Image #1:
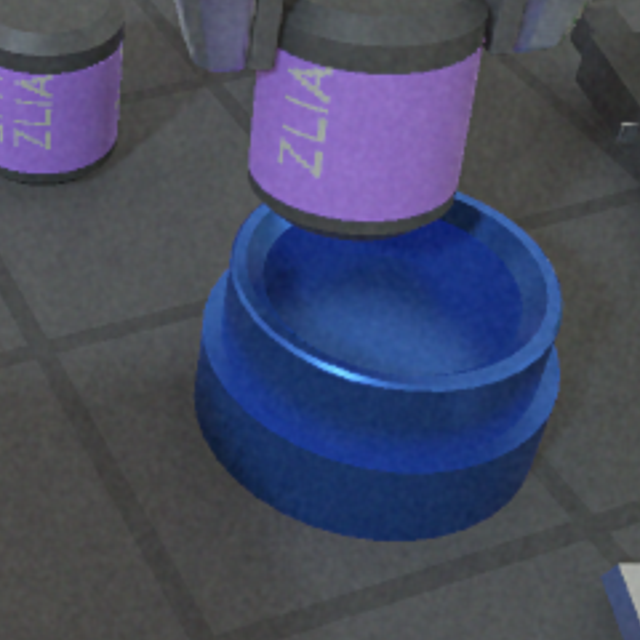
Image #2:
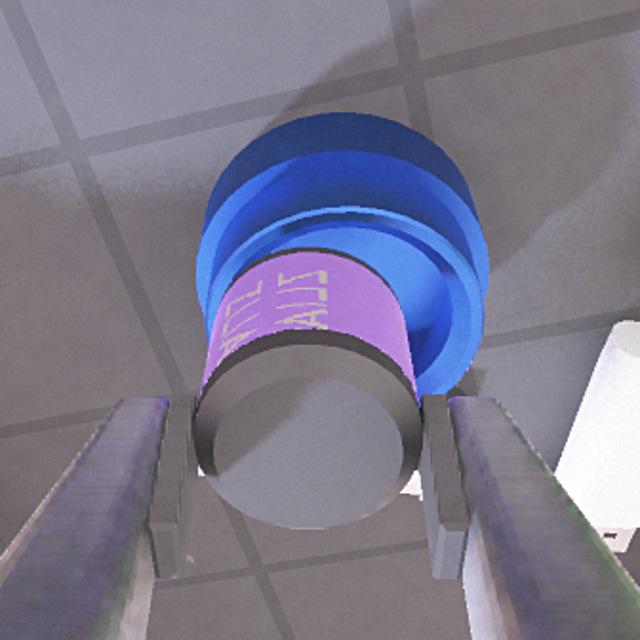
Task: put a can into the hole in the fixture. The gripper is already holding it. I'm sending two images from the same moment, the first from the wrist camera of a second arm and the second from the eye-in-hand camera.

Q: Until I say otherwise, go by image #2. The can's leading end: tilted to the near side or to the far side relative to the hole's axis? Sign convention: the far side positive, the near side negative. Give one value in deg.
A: 8
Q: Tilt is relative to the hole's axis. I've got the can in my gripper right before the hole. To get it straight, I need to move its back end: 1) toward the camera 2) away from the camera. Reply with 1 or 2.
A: 2
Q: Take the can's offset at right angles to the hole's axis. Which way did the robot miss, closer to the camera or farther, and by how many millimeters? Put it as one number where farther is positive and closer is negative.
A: -5.7 mm
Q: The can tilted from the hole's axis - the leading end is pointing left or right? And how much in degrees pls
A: 0°
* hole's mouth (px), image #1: [394, 271]
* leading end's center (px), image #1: [348, 197]
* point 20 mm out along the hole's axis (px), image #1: [432, 114]
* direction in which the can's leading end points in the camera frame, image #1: [0.03, 0.83, 0.56]
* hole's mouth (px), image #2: [344, 331]
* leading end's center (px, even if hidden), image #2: [309, 323]
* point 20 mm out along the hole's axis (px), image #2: [350, 447]
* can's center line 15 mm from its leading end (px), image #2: [308, 398]
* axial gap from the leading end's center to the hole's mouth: 5.9 mm
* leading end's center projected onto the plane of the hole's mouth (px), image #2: [309, 293]
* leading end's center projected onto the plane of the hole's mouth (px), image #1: [339, 240]
